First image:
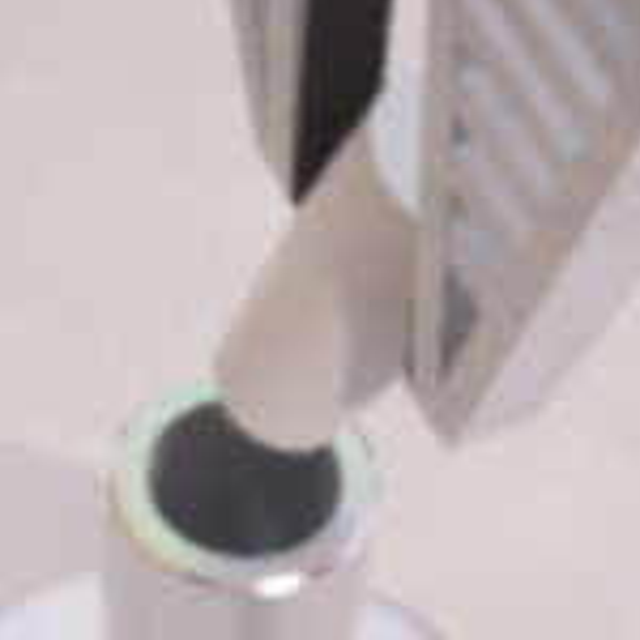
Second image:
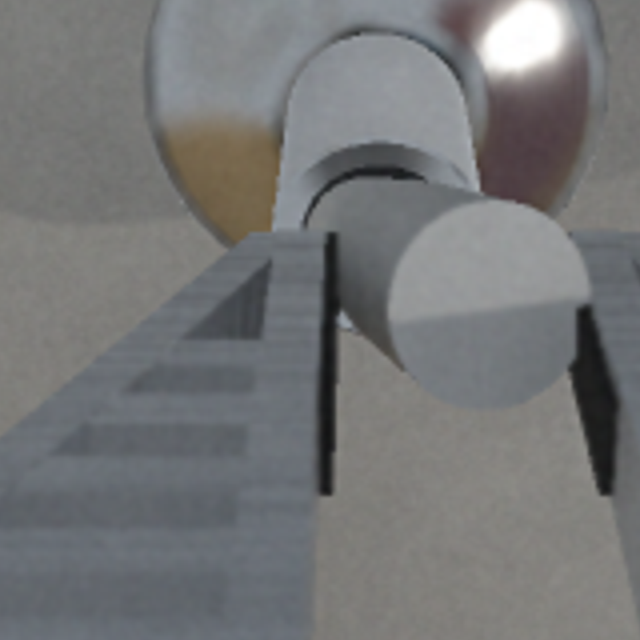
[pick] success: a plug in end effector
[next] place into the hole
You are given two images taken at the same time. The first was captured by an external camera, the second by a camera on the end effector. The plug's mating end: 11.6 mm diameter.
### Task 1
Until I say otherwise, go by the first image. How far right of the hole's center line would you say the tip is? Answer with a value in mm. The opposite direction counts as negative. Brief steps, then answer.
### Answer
Tip at (282, 383), hole at (243, 477)
Gap along the axis ≈ 6.8 mm
Pushed straight in, it lands at (275, 449)
Its miss has a component of 29.4 px right
Scale that way ≈ 16.18 px/mm
Offset = 29.4 / 16.18 = 1.8 mm
=> 1.8

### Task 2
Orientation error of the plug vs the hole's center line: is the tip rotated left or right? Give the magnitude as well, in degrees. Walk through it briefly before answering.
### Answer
Tip at (282, 383)
20 mm back along its center line: (409, 226)
If it were straight, that would be at (301, 178)
The difference has a component of 111.9 px right
At about 16.87 px/mm, that's 111.9 / 16.87 = 6.6 mm
Its rear end leans asin(6.6 / 20) = 19° that way, so its tip points left
=> 19° left

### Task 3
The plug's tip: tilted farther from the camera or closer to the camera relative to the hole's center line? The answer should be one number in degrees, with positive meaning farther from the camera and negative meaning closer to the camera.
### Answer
6

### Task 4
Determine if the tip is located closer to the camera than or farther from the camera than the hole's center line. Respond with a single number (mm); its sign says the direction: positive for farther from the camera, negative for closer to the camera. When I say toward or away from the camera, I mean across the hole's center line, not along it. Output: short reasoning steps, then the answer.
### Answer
The first image: tip at (282, 383), hole at (243, 477)
The second image: tip at (365, 239), hole at (379, 239)
Let g be the gap along the axis, d the offset away from the first image's camera, and s the offset to the right in the first image
s ≈ 1.8 mm
In the first image it looks 5.9 mm out along the axis: 0.6 g + 0.8 d = 5.9
In the second image it looks 0.0 mm out along the axis: 0.38 g - 0.5 d - 0.78 s = 0.0
Solving: g = 6.7 mm, d = 2.3 mm
=> 2.3
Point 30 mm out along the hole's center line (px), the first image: (271, 172)
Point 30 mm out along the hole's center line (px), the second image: (384, 423)
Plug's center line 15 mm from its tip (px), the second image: (423, 270)
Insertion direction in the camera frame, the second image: [0.00, -0.34, 0.94]
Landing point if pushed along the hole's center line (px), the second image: (365, 206)

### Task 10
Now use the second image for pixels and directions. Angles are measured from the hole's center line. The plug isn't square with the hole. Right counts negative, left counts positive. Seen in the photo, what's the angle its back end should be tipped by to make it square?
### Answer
15°

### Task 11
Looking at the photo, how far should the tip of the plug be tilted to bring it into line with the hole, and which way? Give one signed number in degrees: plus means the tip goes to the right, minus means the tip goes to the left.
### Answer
15°
